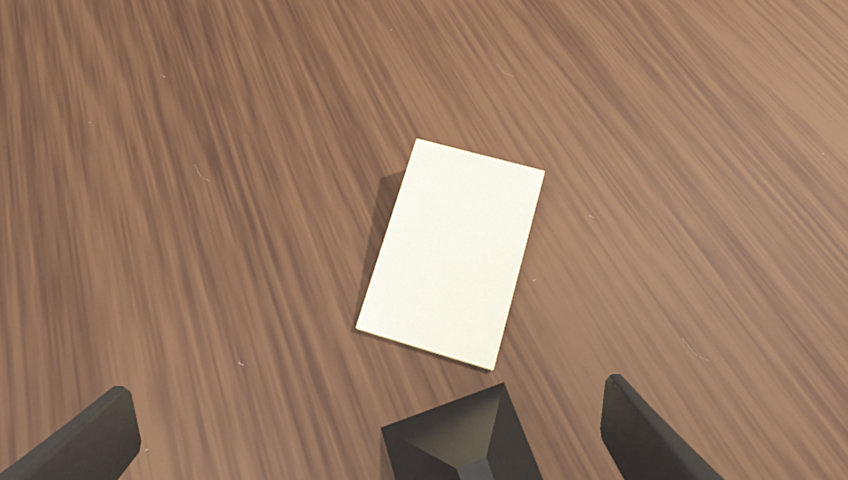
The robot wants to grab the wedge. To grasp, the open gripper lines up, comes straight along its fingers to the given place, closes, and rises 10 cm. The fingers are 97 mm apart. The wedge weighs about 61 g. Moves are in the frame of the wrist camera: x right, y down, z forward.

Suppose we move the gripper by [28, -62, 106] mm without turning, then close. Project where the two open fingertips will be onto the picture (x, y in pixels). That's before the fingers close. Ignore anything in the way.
[353, 183] and [572, 179]

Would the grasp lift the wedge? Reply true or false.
false
